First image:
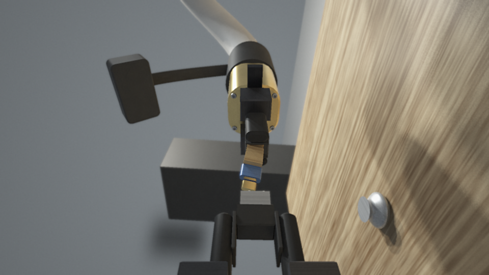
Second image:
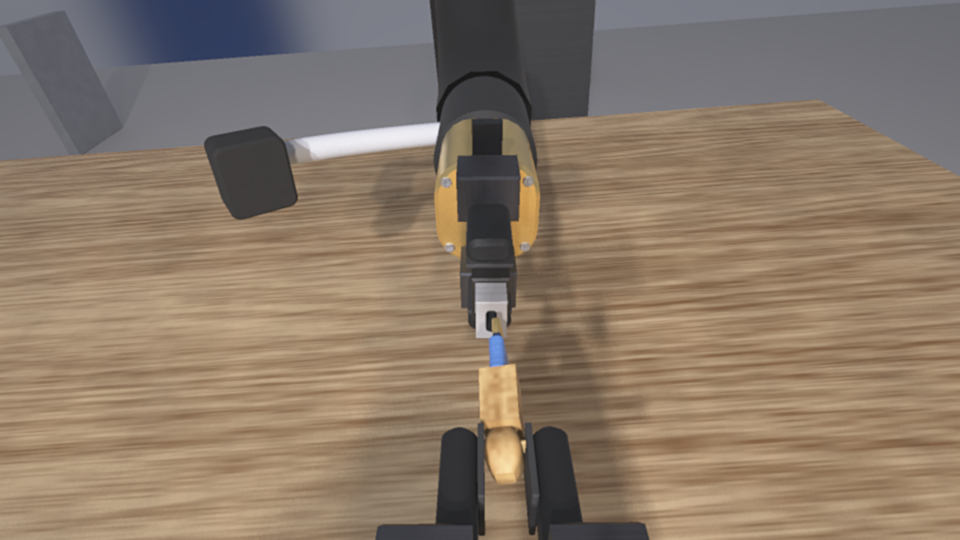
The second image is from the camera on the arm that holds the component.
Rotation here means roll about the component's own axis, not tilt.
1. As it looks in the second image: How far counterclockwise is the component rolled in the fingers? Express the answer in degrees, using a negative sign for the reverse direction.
10.0

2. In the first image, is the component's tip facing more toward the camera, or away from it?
toward
